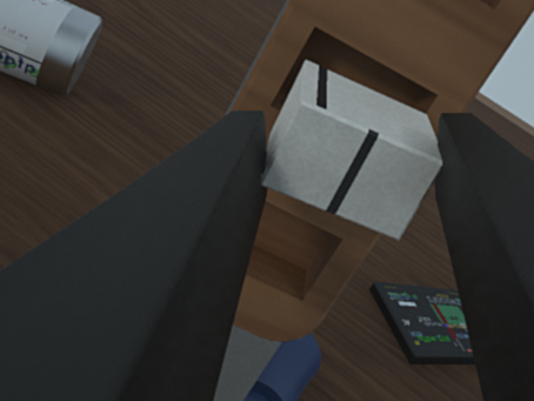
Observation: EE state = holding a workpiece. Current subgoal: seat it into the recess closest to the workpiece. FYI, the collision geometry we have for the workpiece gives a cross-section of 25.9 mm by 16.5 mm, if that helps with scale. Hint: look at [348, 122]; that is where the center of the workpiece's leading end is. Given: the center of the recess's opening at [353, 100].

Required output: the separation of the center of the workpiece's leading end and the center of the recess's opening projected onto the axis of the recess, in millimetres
5.0 mm

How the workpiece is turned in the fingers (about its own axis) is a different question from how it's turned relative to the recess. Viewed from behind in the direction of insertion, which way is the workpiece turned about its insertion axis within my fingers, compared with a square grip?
Clockwise

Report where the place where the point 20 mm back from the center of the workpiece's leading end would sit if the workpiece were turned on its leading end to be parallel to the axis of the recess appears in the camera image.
[347, 168]

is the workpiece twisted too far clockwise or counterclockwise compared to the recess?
counterclockwise

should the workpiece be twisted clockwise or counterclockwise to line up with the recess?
clockwise

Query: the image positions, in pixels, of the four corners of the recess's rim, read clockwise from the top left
[314, 26], [438, 95], [389, 168], [270, 105]

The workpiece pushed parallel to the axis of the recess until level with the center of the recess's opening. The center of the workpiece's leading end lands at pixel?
[348, 112]

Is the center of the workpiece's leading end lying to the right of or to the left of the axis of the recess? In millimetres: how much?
Left, 1.0 mm

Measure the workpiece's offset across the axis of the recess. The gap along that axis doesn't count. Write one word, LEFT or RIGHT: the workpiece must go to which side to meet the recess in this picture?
RIGHT

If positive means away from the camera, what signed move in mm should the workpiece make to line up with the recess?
-2.7 mm

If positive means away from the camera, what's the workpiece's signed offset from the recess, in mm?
+2.7 mm

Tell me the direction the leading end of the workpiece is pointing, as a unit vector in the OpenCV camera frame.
[-0.04, -0.35, 0.93]
